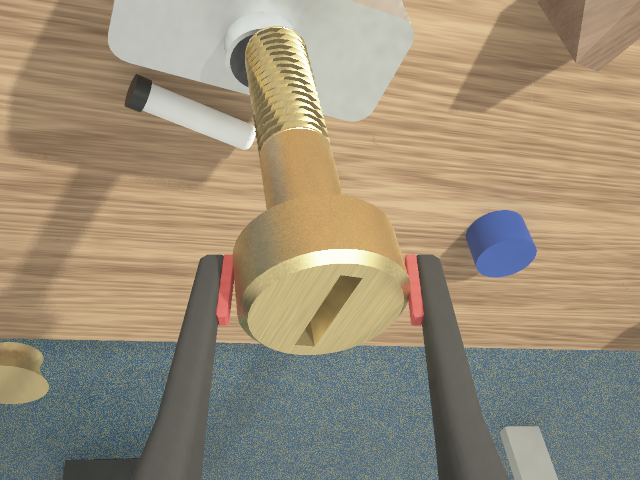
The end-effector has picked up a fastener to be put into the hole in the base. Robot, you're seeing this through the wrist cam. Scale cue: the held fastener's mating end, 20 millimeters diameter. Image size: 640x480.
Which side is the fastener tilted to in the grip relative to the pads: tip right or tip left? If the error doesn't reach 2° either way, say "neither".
left

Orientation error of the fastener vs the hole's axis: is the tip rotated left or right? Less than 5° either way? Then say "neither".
neither

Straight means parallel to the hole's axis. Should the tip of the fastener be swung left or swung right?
It should be swung right.

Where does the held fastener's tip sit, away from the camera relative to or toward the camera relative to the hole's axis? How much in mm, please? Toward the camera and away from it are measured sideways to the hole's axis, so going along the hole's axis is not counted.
toward, 4.1 mm

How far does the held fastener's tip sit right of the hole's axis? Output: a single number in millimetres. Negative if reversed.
+4.2

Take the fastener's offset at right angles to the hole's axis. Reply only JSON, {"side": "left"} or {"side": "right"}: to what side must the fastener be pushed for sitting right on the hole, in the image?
{"side": "left"}
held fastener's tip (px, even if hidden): x=275, y=52
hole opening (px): x=263, y=62
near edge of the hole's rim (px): x=259, y=33
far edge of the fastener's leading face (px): x=278, y=76
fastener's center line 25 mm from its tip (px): x=284, y=100
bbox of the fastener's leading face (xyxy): [246, 26, 303, 76]
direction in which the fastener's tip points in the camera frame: [-0.16, -0.75, 0.64]
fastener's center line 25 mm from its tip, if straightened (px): x=282, y=101
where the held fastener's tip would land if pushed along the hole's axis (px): x=275, y=50
